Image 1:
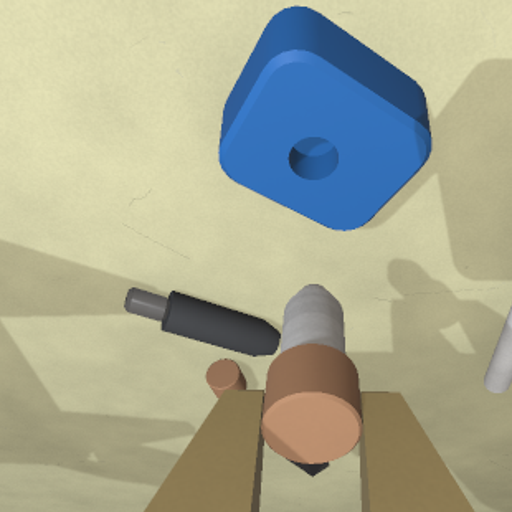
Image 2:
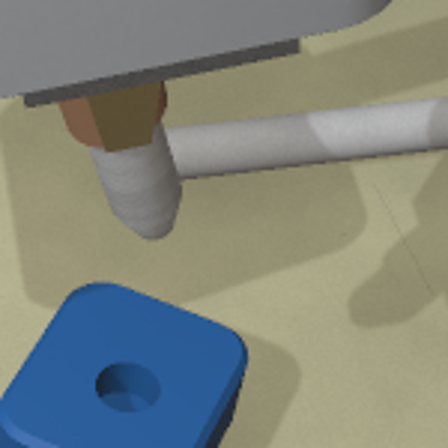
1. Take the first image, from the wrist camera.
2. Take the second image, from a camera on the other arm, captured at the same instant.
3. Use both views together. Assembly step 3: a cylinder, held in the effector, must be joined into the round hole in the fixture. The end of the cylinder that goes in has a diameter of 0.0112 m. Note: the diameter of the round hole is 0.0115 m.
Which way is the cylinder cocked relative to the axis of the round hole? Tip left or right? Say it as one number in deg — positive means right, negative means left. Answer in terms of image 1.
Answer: 0
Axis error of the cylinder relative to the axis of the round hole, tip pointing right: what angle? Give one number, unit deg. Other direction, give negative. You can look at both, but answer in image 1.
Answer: 0
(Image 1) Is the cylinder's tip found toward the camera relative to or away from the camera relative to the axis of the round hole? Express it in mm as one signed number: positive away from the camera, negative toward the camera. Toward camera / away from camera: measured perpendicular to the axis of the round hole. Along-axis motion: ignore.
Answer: 0
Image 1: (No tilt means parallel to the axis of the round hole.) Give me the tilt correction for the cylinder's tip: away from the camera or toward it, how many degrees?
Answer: Toward the camera, 20°
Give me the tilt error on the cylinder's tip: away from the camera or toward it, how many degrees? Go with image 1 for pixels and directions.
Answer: Away from the camera, 20°
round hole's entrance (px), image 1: x=313, y=159
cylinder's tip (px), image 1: x=313, y=296
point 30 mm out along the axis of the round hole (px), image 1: x=313, y=260
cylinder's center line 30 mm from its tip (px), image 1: x=312, y=399
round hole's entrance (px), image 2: x=128, y=387
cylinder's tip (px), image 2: x=155, y=226
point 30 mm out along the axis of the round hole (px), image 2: x=148, y=267
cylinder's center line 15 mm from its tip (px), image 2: x=133, y=159
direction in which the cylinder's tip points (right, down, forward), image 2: [0.31, 0.52, 0.79]
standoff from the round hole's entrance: 39 mm
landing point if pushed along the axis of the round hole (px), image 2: x=128, y=387
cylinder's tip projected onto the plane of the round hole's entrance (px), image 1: x=313, y=159
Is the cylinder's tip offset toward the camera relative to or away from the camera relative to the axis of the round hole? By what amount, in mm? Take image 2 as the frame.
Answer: 0 mm
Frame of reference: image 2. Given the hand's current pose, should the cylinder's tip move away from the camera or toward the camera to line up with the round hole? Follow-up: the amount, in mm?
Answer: 0 mm
